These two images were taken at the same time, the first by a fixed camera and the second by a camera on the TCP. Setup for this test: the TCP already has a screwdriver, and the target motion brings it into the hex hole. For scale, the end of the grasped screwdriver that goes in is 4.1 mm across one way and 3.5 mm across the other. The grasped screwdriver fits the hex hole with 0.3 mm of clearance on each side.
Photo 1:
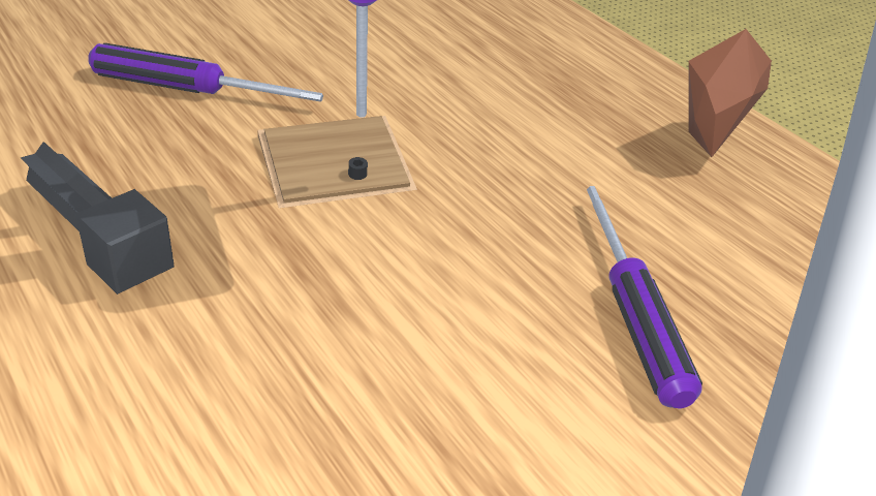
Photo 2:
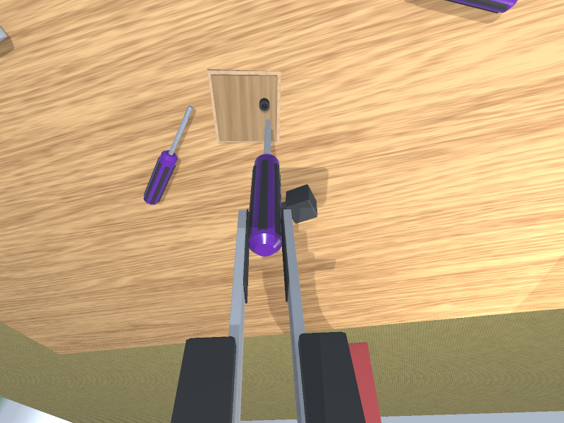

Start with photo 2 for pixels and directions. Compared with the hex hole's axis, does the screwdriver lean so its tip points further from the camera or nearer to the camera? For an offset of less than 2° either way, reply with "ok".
ok

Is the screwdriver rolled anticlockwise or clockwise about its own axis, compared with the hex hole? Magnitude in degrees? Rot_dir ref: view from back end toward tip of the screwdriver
Hard to tell from this view: somewhere between 31° clockwise and 7° anticlockwise. A closer look or another angle would help.

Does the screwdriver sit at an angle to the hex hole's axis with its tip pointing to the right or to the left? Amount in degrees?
1° right

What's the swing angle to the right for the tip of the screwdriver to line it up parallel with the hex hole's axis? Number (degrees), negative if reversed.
-1

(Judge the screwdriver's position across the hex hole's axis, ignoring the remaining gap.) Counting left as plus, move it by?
2.6 mm

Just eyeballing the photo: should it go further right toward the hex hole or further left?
It should go further left.

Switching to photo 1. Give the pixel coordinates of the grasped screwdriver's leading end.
(361, 115)

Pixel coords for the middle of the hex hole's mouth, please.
(358, 163)

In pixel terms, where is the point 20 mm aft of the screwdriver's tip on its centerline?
(361, 72)

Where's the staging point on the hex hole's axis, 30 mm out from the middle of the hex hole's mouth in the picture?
(359, 104)

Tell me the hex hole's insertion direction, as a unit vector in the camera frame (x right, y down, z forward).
[-0.07, 0.73, 0.68]

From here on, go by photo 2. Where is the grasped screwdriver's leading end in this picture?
(268, 121)

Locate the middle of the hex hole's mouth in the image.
(264, 106)

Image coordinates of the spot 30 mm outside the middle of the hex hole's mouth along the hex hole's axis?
(264, 123)

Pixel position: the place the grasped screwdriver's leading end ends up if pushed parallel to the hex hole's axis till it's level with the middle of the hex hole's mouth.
(267, 105)

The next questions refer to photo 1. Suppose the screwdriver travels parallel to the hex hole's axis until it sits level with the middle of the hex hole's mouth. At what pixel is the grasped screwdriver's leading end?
(360, 166)

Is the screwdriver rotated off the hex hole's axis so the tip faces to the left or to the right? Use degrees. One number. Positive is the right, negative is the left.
1
